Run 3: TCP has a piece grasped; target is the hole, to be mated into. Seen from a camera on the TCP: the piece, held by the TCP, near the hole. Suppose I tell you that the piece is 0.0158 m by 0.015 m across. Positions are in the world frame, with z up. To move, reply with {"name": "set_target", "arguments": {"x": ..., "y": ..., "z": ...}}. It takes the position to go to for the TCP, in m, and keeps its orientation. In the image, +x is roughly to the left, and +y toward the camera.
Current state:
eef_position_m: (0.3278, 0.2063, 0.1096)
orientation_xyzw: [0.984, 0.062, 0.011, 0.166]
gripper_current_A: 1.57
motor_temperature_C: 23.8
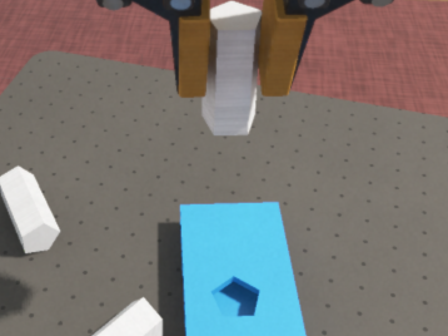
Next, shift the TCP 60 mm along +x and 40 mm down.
{"name": "set_target", "arguments": {"x": 0.3878, "y": 0.2063, "z": 0.0696}}

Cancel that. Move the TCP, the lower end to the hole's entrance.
{"name": "set_target", "arguments": {"x": 0.3218, "y": 0.2093, "z": 0.0301}}
